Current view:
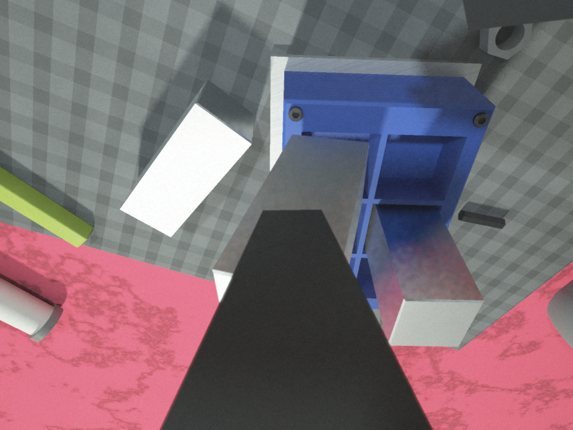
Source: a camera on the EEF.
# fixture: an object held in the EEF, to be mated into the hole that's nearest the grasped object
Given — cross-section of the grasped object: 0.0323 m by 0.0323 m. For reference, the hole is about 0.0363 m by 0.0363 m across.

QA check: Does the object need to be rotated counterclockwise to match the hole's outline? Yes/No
No

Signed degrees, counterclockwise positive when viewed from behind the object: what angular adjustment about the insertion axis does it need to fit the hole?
-3

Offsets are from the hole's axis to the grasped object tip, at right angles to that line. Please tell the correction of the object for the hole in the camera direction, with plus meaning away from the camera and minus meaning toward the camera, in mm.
+8 mm

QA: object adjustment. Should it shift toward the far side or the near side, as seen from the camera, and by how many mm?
Far side, 8 mm
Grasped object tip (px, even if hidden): (328, 171)
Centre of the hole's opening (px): (336, 167)
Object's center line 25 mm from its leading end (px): (316, 203)
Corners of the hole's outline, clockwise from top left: (301, 131), (381, 134), (368, 198), (297, 196)
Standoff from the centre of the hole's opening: 15 mm
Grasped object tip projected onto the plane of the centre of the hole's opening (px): (325, 154)
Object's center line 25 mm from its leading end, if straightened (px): (333, 205)
